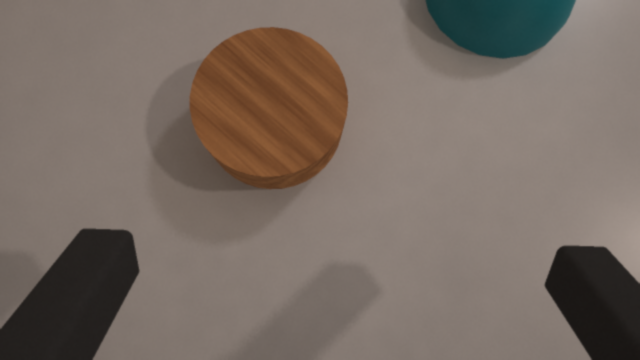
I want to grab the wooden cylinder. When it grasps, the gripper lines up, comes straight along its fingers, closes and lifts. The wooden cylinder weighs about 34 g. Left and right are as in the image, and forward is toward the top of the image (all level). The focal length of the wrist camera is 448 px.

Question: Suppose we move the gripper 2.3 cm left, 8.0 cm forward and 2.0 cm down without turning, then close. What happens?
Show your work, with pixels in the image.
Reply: Open fingertips: (109, 11) and (427, 25)
Their height above the table: 3.4 cm
Way in: clear.
Between the pads: nothing. They close 0.8 cm short of it.
Answer: The fingers miss it, and close on air.

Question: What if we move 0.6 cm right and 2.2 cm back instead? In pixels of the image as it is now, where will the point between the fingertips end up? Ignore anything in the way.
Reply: (368, 351)

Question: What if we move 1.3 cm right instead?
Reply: (397, 259)
